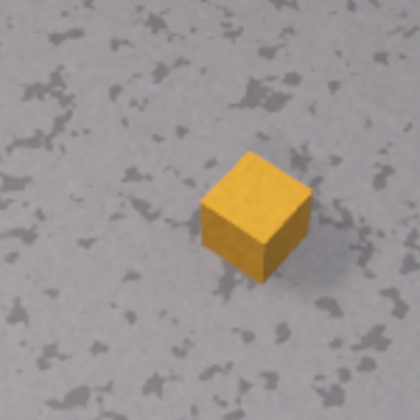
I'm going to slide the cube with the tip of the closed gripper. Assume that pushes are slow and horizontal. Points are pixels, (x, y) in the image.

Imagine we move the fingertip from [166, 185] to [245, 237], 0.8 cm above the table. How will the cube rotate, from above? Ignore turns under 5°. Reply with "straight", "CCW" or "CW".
CCW
